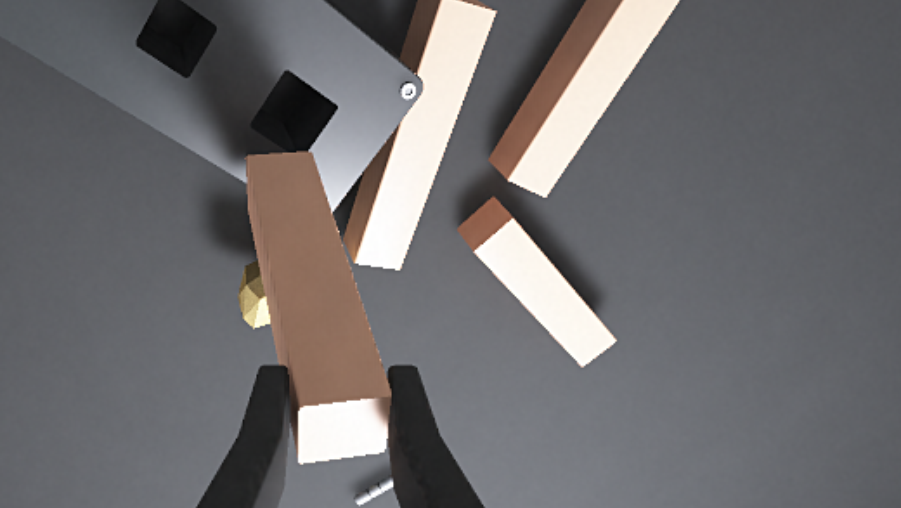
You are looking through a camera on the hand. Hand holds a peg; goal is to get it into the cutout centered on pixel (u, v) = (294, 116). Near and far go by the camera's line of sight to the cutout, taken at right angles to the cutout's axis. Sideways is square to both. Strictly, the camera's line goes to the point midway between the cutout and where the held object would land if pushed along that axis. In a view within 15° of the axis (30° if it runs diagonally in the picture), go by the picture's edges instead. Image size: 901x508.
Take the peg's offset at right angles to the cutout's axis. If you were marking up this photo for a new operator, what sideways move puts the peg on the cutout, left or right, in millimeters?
Right, 13 mm
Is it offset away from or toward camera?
Away
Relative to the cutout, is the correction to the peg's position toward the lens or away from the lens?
Toward the lens
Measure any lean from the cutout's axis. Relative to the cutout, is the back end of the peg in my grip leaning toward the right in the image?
No
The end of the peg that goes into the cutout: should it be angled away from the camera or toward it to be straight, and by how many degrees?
Away from the camera, 8°
